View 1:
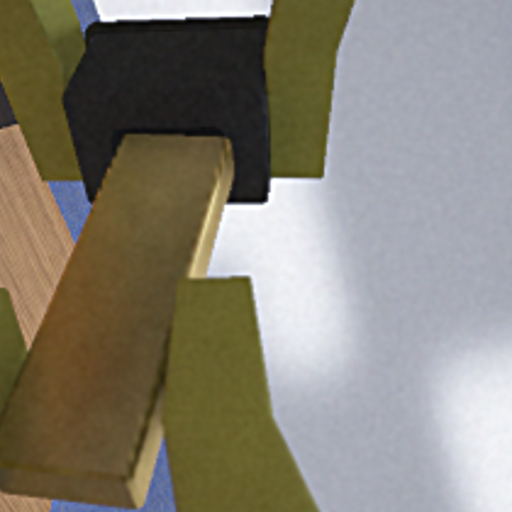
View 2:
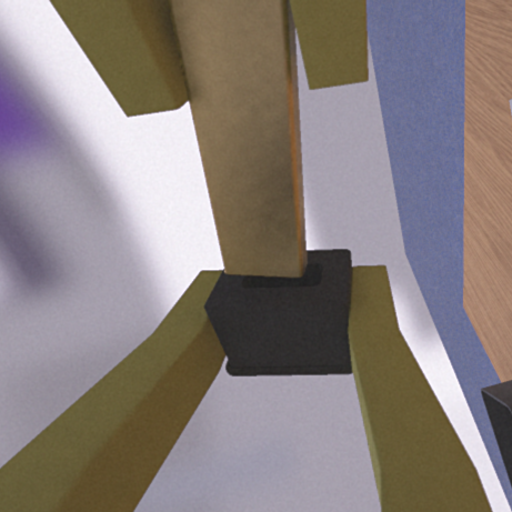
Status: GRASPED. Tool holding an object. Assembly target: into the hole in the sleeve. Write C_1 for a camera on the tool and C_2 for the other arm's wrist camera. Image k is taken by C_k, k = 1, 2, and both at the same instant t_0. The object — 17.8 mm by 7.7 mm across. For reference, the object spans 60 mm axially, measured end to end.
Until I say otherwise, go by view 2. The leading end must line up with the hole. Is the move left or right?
right

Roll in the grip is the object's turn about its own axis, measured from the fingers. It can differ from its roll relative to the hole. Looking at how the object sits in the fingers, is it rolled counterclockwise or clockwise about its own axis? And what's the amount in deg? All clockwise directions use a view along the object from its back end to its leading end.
counterclockwise, 1°

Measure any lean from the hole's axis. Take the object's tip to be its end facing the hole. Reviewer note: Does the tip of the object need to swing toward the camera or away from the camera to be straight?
The tip needs to swing 3° away from the camera.

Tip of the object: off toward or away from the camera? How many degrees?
Toward, 3°

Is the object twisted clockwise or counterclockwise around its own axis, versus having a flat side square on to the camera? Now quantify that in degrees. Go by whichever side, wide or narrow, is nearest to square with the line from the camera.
clockwise, 17°

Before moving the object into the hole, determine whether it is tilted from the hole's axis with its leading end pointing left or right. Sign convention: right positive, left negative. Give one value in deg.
-7

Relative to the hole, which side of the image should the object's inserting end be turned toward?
Right

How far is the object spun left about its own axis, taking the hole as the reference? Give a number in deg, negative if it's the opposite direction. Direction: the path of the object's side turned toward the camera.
0
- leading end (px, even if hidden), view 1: (179, 153)
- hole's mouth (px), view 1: (169, 152)
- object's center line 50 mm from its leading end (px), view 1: (87, 414)
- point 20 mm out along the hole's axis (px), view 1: (148, 226)
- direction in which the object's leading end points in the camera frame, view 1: [0.17, -0.76, 0.62]
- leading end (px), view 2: (267, 268)
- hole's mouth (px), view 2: (283, 275)
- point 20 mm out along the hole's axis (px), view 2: (265, 200)
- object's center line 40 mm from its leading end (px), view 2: (241, 67)
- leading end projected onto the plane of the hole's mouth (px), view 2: (271, 281)
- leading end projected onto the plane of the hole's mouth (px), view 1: (182, 140)

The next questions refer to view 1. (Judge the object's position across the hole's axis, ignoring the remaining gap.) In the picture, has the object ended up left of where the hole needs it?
No

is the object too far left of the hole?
no
